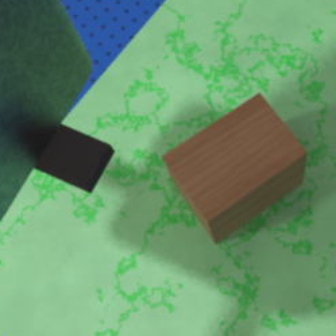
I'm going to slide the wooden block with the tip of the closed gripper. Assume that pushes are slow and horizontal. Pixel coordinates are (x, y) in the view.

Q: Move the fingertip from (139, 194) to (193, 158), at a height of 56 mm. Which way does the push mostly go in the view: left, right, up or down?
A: right

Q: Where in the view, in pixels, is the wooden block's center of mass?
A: (236, 170)

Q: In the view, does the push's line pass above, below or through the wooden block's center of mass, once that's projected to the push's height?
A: Above it

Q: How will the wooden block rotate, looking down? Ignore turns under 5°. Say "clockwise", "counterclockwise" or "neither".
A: clockwise
